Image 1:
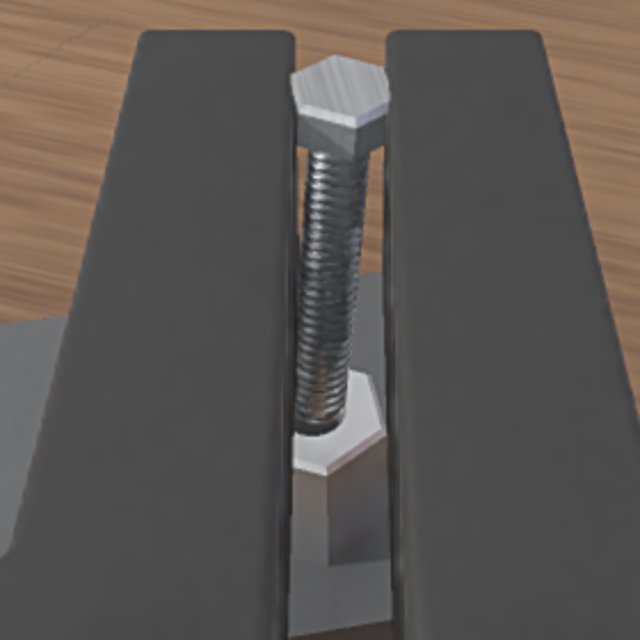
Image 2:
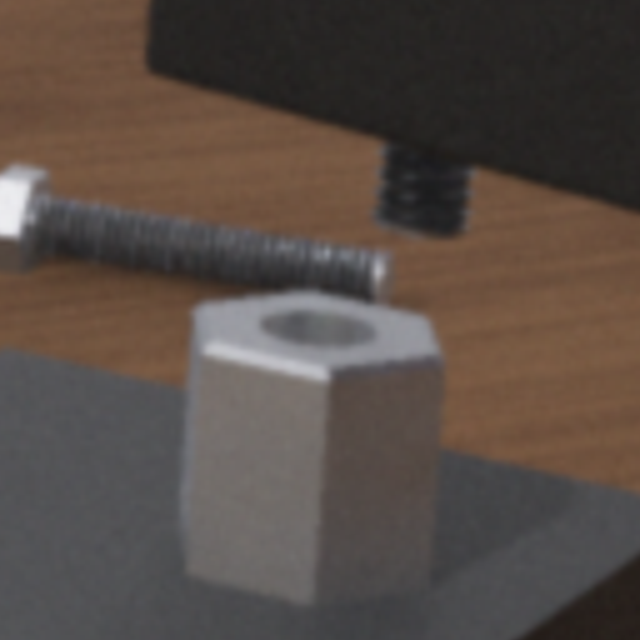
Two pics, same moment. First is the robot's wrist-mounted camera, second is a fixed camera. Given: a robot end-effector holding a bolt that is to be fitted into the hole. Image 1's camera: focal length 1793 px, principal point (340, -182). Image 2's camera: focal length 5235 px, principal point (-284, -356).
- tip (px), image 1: (317, 404)
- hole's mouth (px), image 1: (312, 410)
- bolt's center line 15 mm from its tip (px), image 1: (331, 234)
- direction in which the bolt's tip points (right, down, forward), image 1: [-0.07, 0.87, 0.48]
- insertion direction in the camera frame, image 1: [0.00, 0.88, 0.48]
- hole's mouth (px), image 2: (318, 328)
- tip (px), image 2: (419, 228)
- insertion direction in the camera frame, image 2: [-0.05, 0.98, 0.17]
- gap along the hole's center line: 5 mm
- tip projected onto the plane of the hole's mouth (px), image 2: (410, 352)
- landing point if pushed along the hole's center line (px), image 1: (317, 457)
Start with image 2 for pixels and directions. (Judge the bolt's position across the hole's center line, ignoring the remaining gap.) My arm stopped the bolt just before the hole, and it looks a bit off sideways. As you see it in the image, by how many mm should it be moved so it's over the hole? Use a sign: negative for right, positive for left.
+4 mm
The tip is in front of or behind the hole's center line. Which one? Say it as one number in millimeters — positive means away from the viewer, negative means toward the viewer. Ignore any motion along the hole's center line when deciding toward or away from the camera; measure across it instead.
-2
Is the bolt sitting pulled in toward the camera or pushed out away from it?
Pulled in toward the camera, 2 mm.
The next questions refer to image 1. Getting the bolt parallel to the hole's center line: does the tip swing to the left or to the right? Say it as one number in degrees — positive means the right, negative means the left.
4
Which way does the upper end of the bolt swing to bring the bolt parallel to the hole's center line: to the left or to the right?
left
